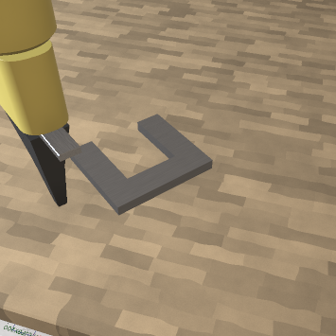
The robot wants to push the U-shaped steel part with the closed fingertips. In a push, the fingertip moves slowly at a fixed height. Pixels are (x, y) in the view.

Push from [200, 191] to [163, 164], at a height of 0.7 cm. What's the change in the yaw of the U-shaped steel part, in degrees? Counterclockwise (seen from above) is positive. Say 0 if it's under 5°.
7
